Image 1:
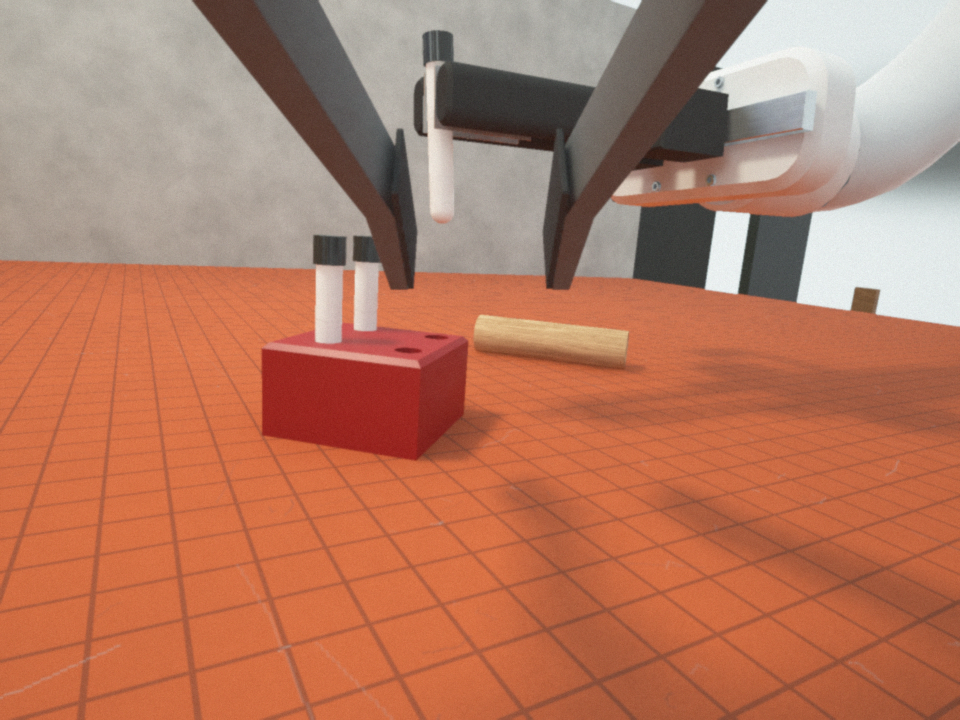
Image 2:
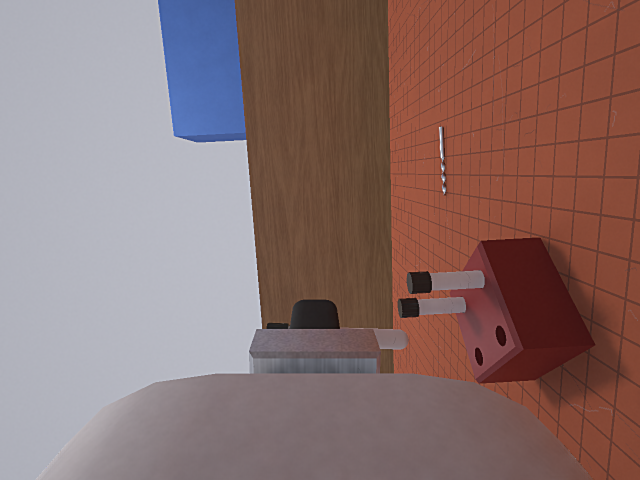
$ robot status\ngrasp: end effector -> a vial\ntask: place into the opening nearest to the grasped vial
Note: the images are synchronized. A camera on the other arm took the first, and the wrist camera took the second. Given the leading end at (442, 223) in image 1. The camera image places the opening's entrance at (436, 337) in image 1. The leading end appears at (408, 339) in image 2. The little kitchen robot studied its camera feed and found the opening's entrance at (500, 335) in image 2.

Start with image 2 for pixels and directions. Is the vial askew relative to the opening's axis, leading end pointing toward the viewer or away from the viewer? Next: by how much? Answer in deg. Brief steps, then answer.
If it were straight, the vial would be seen about 76° from end-on
It's seen about 77° from end-on
Its rear end leans 77 - 76 = 1° away from the viewer, so its leading end points toward the viewer
Answer: 1° toward

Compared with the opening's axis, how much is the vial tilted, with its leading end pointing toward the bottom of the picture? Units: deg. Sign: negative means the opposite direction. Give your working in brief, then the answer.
Leading end at (408, 339)
10 mm back along its center line: (386, 338)
If it were straight, that would be at (387, 340)
The difference has a component of 2.0 px toward the top of the picture
At about 2.22 px/mm, that's 2.0 / 2.22 = 0.9 mm
Its rear end leans asin(0.9 / 10) = 5° that way, so its leading end points toward the bottom of the picture
Answer: +5

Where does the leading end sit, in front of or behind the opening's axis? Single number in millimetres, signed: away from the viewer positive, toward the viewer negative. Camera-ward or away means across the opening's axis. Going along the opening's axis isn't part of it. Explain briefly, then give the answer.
Image 2: leading end at (408, 339), opening at (500, 335)
Image 1: leading end at (442, 223), opening at (436, 337)
Let g be the gap along the axis, d the offset away from image 2's camera, and s the offset downward in image 2
s ≈ -0.7 mm
In image 2 it looks 39.1 mm out along the axis: 0.9 g + 0.44 d = 39.1
In image 1 it looks 43.4 mm out along the axis: 0.98 g - 0.14 d - 0.11 s = 43.4
Solving: g = 44.0 mm, d = -1.2 mm
Answer: -1.2

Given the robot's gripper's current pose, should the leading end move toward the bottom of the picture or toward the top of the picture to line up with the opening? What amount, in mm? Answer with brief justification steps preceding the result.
Leading end at (408, 339), opening at (500, 335)
Gap along the axis ≈ 43.9 mm
Pushed straight in, it lands at (501, 334)
Its miss has a component of 1.5 px toward the top of the picture
Scale that way ≈ 2.23 px/mm
Offset = 1.5 / 2.23 = 0.7 mm
Answer: 0.7 mm down
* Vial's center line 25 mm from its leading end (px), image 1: (440, 155)
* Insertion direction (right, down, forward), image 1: [-0.07, 0.98, 0.21]
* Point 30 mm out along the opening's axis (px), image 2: (437, 339)
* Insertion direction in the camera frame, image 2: [1.00, -0.06, 0.01]
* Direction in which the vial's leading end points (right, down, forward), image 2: [1.00, 0.03, -0.03]
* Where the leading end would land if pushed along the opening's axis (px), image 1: (436, 336)

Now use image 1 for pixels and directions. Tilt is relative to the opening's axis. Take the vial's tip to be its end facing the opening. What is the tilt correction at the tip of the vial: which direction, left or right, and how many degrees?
Left, 5°

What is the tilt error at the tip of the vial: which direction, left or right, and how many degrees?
Right, 5°
